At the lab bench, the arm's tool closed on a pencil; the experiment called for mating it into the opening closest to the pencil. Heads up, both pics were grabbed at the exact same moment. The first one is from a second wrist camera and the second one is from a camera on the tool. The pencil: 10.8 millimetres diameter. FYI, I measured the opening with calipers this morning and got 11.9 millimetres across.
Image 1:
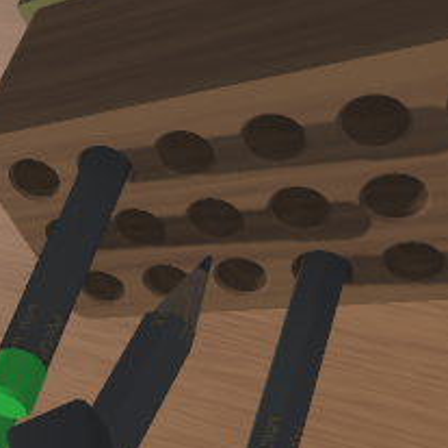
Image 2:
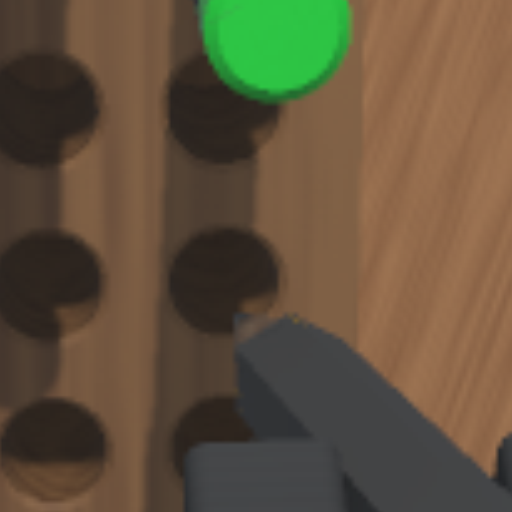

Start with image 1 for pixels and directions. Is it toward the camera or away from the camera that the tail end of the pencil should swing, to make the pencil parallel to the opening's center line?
Away
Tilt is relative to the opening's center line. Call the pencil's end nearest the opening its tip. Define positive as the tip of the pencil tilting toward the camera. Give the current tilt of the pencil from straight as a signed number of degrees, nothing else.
-5.4
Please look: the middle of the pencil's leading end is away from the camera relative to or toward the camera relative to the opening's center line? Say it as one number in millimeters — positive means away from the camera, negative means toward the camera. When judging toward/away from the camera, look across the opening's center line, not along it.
3.2
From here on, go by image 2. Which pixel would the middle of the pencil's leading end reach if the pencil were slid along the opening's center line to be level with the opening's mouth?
(219, 237)
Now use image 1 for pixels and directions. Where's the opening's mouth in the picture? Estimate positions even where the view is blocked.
(273, 141)
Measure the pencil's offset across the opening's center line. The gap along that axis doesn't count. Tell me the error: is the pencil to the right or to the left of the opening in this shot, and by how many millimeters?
To the left, 4.1 millimeters
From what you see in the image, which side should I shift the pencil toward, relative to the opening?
The right
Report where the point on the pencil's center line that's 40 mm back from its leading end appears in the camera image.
(122, 414)
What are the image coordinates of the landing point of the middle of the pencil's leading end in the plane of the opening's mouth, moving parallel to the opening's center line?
(248, 147)
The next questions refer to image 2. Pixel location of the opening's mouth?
(224, 285)
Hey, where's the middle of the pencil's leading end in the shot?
(238, 319)
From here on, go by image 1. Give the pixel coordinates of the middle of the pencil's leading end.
(209, 257)
